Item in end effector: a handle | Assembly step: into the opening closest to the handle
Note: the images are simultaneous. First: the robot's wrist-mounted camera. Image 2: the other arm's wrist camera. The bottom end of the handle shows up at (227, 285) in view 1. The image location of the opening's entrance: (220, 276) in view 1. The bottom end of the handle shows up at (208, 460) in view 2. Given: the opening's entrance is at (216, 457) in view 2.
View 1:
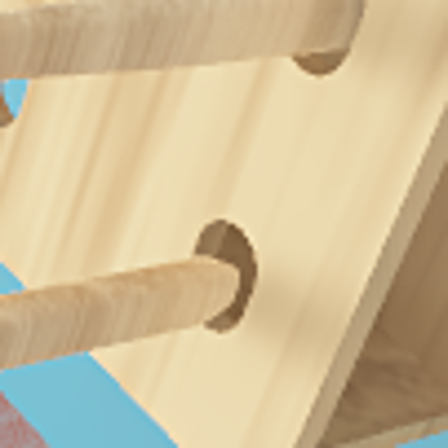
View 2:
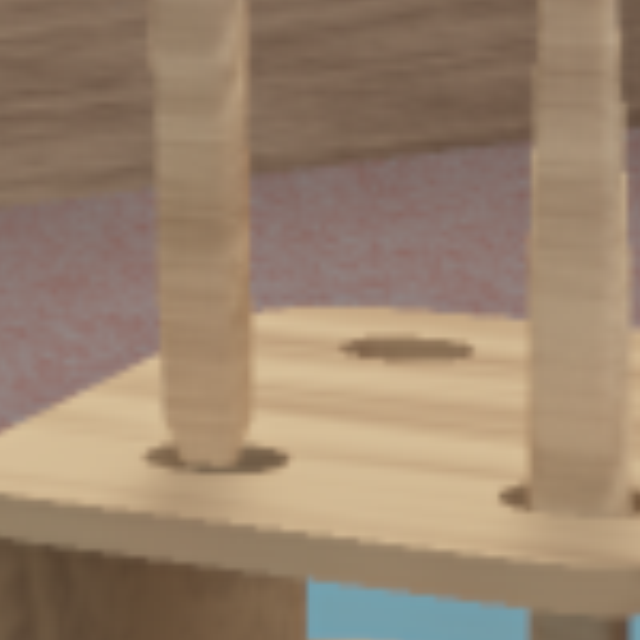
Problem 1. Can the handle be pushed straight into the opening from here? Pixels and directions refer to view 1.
Yes. It's lined up and straight, so slide it straight in.
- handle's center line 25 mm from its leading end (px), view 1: (37, 325)
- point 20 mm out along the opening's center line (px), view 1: (71, 307)
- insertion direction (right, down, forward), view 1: [0.80, -0.15, 0.58]
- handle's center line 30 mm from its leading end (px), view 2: (199, 110)
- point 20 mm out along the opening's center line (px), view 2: (211, 227)
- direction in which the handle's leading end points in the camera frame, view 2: [0.05, 0.98, 0.21]
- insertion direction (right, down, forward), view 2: [0.06, 0.98, 0.21]
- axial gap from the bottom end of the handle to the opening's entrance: 0.2 mm
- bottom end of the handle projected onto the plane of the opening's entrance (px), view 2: (208, 462)
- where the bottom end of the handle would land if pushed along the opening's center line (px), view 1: (228, 285)
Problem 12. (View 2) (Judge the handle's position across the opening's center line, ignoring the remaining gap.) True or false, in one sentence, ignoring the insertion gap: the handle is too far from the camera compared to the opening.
False, it is not too far from the camera.
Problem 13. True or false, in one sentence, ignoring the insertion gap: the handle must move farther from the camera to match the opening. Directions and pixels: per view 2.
True, it must move farther from the camera.
